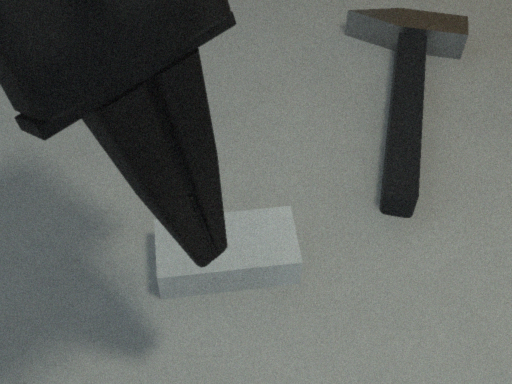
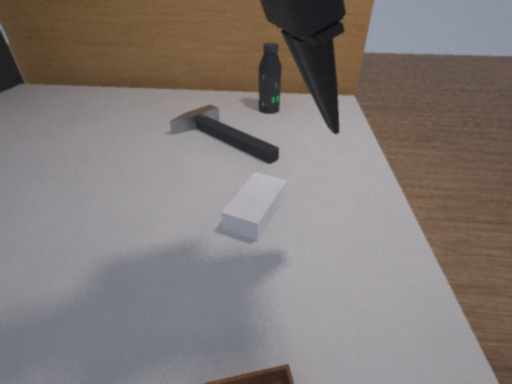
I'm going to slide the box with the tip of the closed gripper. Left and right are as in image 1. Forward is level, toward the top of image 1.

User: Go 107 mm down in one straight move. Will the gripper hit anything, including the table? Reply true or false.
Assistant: false
